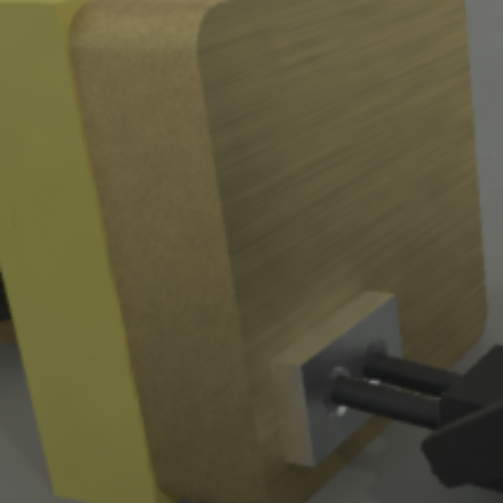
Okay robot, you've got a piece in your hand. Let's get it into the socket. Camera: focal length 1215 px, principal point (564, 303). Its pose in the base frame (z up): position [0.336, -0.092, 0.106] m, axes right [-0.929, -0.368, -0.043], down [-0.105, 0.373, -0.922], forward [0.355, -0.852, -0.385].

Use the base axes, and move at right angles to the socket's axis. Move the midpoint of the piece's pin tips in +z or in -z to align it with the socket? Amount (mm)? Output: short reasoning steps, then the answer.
Move down in the image ≈ -0.1 mm, along [0.00, 0.49, -0.87]
Move away from the camera ≈ 3.2 mm, along [0.00, -0.87, -0.49]
z: -0.1 × -0.87 + 3.2 × -0.49 = -1.5 mm
=> 1.5 mm -z
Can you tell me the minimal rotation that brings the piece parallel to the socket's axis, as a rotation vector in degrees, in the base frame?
[0, 10, -5]
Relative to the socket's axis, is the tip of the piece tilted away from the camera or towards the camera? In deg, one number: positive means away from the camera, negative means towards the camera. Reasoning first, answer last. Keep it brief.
If it were straight, the piece would be seen about 60° from end-on
It's seen about 69° from end-on
Its back end leans 69 - 60 = 9° away from the camera, so its tip points towards the camera
=> -9
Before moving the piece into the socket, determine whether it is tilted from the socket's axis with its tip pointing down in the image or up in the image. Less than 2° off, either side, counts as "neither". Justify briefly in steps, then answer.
Tip at (353, 376)
20 mm back along its center line: (469, 406)
If it were straight, that would be at (465, 392)
The difference has a component of 13.3 px down in the image
At about 6.4 px/mm, that's 13.3 / 6.4 = 2.1 mm
Its back end leans asin(2.1 / 20) = 6° that way, so its tip points up in the image
=> up
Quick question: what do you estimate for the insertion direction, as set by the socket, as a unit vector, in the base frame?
[1.00, 0.00, 0.00]
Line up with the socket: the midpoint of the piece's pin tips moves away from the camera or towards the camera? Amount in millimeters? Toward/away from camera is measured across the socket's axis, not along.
3.2 mm away
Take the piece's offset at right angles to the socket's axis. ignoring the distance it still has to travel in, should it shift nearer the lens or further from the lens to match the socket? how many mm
further from the lens, 3.2 mm
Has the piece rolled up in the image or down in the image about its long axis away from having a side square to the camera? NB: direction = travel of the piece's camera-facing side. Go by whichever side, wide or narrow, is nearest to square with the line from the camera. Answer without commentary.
down
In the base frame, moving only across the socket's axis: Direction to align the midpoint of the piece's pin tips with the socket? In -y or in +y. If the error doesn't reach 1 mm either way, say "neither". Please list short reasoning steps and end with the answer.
Move down in the image ≈ -0.1 mm, along [0.00, 0.49, -0.87]
Move away from the camera ≈ 3.2 mm, along [0.00, -0.87, -0.49]
y: -0.1 × 0.49 + 3.2 × -0.87 = -2.8 mm
=> -y
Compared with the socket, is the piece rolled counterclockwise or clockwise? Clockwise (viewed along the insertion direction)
clockwise
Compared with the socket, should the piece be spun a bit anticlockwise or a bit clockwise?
anticlockwise
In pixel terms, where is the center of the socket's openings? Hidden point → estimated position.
(357, 376)
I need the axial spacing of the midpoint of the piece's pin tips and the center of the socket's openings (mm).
1.3
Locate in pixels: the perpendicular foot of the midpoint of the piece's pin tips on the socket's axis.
(363, 377)
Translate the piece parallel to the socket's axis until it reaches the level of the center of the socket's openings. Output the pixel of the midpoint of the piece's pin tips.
(347, 375)
